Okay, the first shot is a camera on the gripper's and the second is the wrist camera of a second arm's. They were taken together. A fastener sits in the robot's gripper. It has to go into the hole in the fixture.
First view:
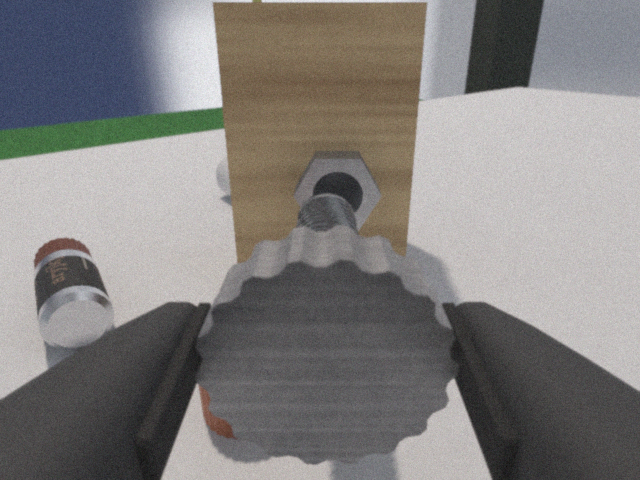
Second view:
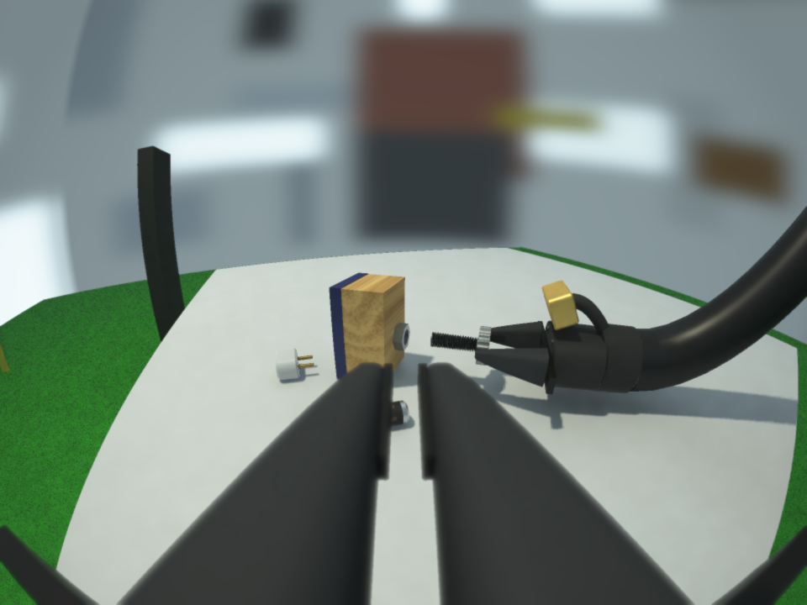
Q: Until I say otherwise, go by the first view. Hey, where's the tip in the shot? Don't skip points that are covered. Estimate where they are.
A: (326, 219)
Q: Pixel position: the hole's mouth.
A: (337, 196)
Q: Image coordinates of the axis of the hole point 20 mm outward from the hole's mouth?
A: (339, 219)
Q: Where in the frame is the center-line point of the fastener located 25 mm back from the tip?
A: (326, 264)
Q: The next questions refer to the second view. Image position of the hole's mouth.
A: (406, 337)
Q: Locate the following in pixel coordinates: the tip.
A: (431, 339)
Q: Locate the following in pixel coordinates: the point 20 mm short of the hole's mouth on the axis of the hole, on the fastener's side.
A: (424, 339)
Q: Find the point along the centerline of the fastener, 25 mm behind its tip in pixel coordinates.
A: (456, 342)
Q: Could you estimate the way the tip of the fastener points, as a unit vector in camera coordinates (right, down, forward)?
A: [-0.95, -0.11, 0.28]
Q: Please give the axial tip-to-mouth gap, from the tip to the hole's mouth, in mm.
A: 28.3
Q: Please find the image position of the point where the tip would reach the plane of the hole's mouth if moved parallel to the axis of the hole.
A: (405, 335)
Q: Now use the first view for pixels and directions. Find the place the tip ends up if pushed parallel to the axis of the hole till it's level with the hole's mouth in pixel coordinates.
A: (326, 186)
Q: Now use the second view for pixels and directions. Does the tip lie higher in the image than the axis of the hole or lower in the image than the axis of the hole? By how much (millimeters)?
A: 1.6 mm higher
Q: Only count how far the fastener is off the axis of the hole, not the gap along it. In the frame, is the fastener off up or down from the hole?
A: up
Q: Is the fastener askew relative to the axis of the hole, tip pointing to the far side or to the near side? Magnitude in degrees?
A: 0°
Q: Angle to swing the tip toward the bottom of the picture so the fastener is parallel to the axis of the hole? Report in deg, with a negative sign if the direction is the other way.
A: 0
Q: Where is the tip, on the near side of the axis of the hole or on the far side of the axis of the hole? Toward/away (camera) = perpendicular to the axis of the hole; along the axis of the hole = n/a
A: near side
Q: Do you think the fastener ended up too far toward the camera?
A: Yes
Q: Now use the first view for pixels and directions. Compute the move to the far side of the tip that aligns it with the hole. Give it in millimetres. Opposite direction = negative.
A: 3.6
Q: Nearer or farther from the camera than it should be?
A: nearer
